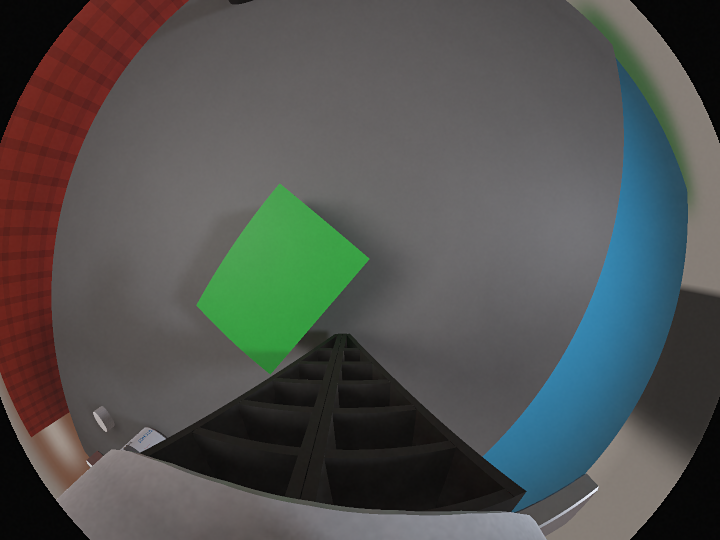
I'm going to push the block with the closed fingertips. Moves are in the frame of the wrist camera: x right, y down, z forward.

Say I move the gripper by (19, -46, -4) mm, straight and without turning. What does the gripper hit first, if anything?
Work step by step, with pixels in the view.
Path of the gripper's tip: (342, 344) to (378, 262)
Height above the table: 10 mm to 10 mm
After 22 mm, a finger hits the block at (327, 307).
Answer: The block

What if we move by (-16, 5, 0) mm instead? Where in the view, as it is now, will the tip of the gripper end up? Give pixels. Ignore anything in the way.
(314, 352)

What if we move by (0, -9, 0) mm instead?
(342, 328)
